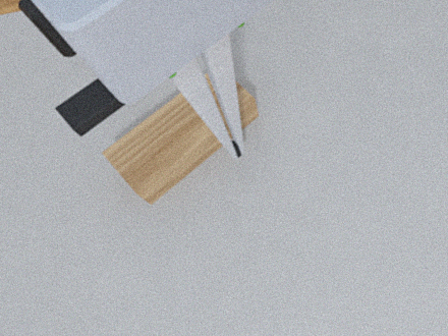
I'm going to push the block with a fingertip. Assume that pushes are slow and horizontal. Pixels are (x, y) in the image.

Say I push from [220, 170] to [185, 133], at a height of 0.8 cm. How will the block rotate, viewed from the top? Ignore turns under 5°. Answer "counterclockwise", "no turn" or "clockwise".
no turn
